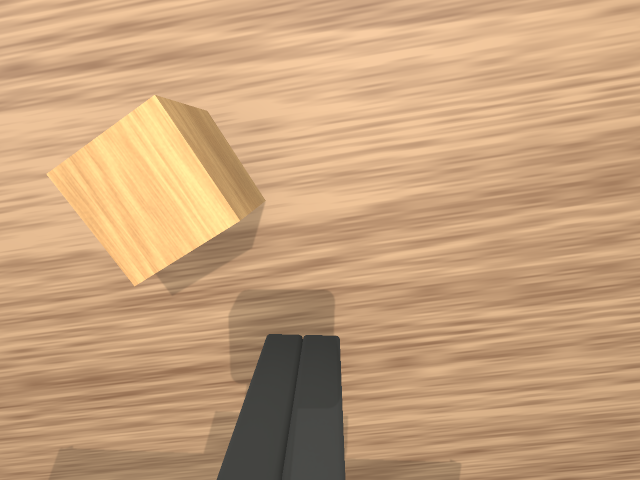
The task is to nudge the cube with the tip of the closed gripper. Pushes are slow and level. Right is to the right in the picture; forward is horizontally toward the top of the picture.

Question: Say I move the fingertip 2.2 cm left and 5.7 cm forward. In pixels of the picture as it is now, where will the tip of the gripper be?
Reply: [237, 198]

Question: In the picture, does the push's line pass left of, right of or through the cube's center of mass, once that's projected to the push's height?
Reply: Right of it

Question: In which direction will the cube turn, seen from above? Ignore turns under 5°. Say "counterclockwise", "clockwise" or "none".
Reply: counterclockwise
